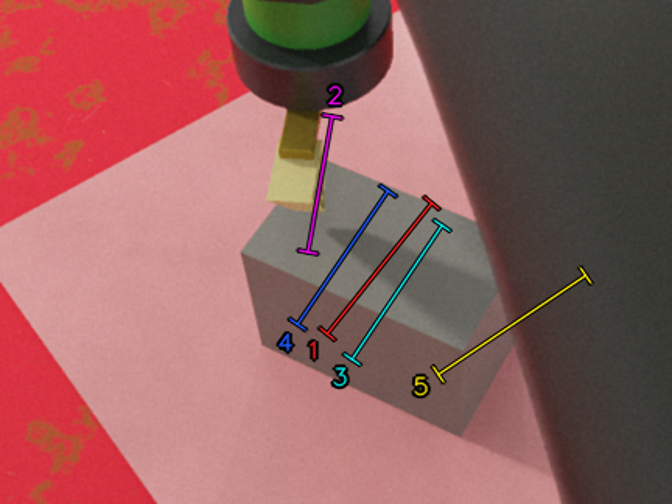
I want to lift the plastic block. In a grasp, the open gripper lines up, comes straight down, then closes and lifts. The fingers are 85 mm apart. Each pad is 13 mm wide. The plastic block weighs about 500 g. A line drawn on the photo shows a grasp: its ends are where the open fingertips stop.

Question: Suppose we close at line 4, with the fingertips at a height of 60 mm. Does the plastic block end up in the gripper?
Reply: Yes
